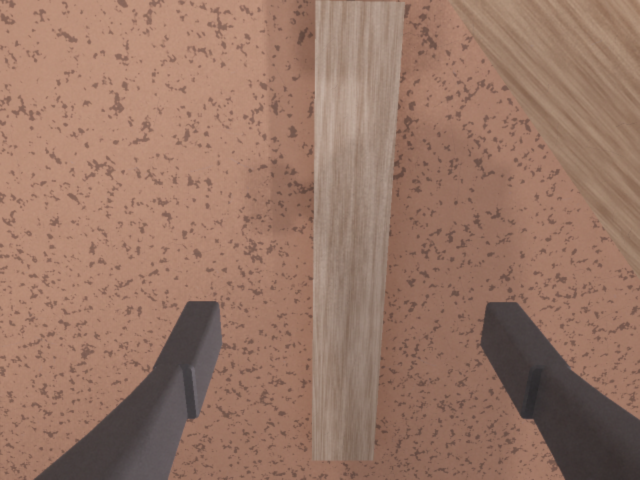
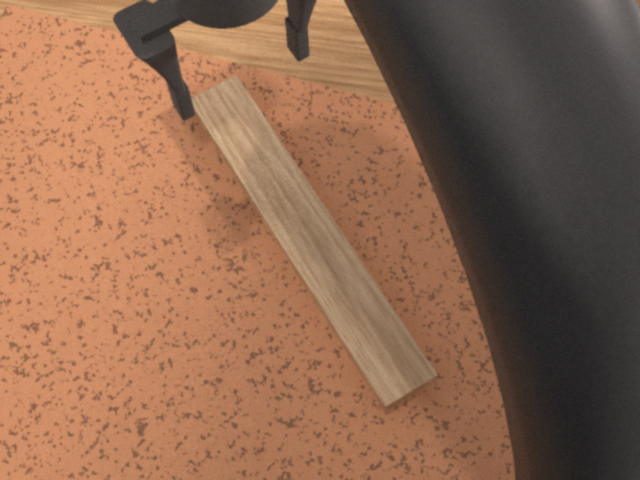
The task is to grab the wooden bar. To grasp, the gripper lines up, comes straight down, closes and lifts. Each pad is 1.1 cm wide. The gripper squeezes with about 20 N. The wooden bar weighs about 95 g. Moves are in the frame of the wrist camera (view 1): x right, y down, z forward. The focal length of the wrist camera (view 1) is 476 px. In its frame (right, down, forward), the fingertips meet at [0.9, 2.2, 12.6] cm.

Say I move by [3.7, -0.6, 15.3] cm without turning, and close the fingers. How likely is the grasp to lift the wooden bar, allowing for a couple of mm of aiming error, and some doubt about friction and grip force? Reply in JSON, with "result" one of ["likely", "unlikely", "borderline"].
{"result": "unlikely"}
